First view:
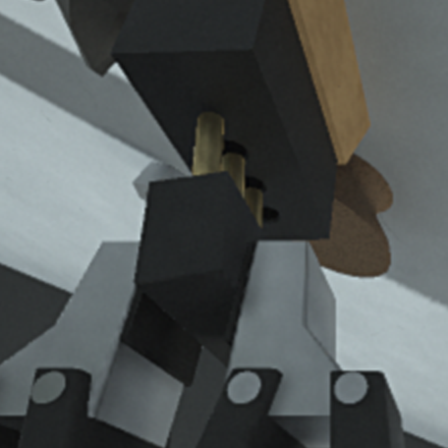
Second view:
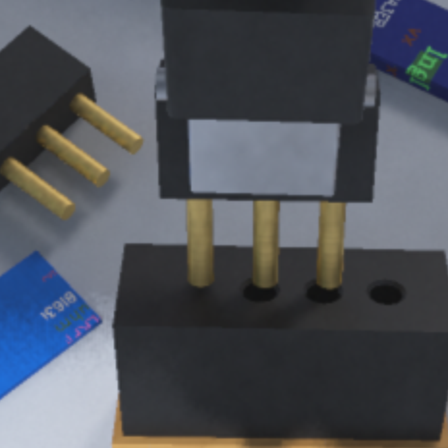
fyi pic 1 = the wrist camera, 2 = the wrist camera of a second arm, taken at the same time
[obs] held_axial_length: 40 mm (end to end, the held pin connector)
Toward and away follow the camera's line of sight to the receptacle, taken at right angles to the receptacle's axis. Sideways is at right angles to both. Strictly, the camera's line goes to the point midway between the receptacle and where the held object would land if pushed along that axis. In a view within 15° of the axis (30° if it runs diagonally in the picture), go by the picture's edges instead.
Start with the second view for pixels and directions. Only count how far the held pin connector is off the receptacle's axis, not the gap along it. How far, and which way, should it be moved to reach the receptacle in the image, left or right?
11 mm right

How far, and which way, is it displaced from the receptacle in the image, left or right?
11 mm left

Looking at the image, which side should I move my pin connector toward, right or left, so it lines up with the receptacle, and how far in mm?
Right, 11 mm

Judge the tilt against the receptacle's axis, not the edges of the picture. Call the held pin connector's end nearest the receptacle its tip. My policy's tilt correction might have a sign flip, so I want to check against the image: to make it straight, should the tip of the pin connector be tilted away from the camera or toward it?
The tip should be tilted away from the camera.

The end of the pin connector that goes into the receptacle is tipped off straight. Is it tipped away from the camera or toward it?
toward
